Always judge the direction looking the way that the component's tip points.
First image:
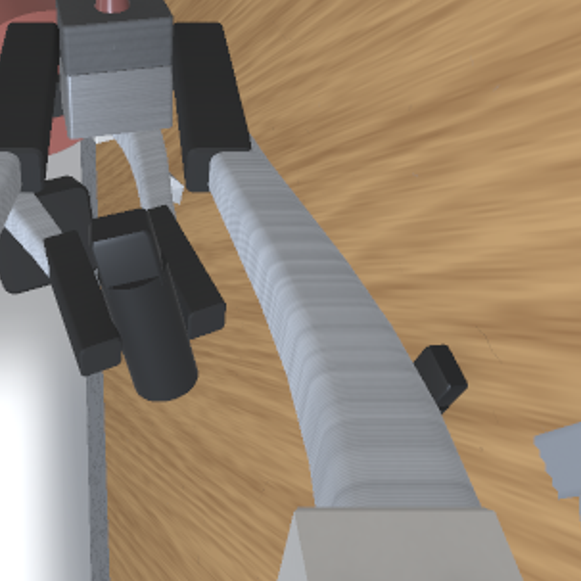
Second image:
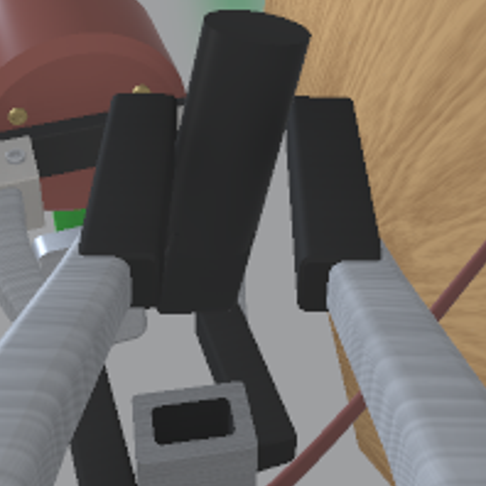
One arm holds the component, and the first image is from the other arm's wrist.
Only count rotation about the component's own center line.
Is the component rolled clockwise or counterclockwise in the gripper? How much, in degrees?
18° counterclockwise
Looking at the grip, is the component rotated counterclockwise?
yes
